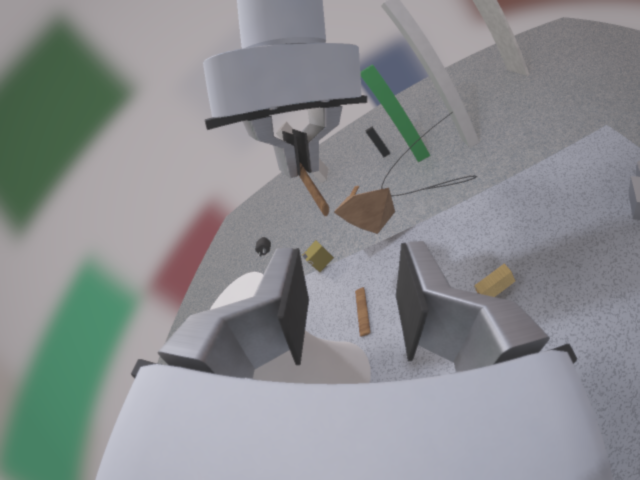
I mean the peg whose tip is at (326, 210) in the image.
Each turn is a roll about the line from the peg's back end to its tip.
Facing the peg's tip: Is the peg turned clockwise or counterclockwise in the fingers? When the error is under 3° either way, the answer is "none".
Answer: Counterclockwise
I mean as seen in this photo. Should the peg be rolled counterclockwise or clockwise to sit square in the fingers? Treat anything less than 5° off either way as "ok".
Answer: Clockwise
